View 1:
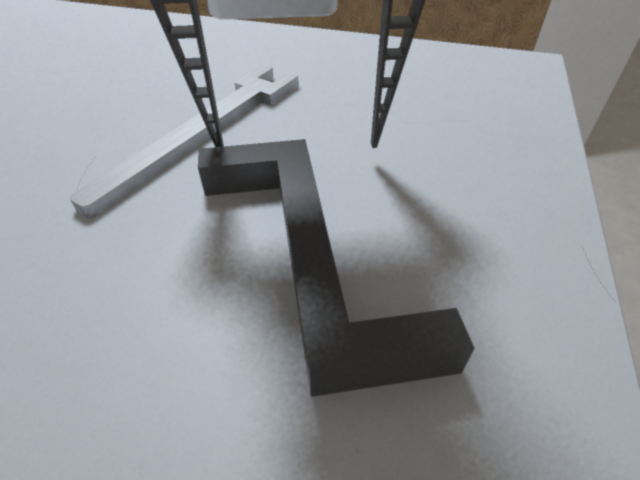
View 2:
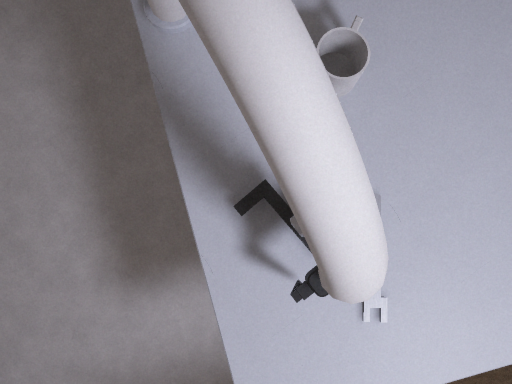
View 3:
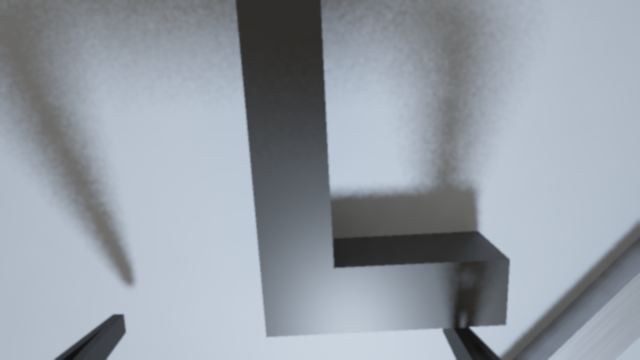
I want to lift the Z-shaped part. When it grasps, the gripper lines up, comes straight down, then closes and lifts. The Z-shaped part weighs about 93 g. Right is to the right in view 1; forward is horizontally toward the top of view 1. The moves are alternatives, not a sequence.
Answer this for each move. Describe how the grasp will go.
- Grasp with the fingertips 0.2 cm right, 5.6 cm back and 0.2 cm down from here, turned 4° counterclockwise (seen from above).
It's held firmly, and lifts cleanly.
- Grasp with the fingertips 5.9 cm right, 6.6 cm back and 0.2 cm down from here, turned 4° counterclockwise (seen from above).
A finger hits the Z-shaped part on the way in.
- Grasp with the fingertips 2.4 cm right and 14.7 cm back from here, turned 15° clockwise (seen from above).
It slips out as the fingers close.
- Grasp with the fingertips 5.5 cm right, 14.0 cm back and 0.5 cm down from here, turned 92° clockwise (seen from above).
It's held firmly, and lifts cleanly.
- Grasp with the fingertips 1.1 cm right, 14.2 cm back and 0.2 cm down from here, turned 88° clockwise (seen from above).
A finger hits the Z-shaped part on the way in.
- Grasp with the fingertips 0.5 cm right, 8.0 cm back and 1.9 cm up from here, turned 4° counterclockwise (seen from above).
The fingers miss it, and close on air.
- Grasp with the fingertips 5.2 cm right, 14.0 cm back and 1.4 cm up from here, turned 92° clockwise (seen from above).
The fingers miss it, and close on air.
